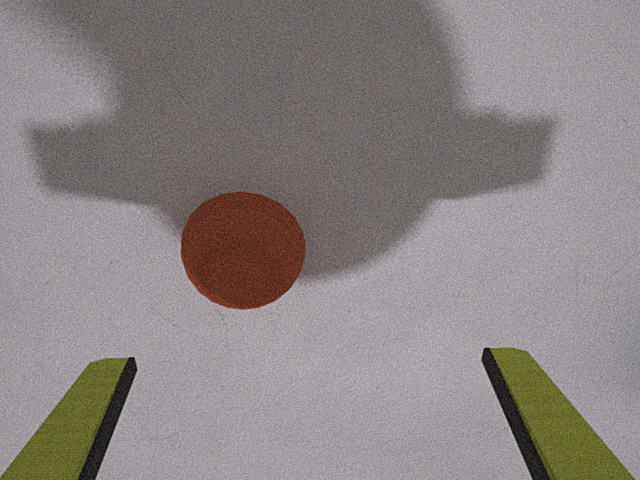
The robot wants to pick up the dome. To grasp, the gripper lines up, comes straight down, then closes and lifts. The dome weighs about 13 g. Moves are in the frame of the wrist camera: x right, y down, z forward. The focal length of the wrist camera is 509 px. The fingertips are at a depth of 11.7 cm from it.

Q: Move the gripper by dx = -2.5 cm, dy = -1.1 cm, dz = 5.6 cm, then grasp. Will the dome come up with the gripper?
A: No
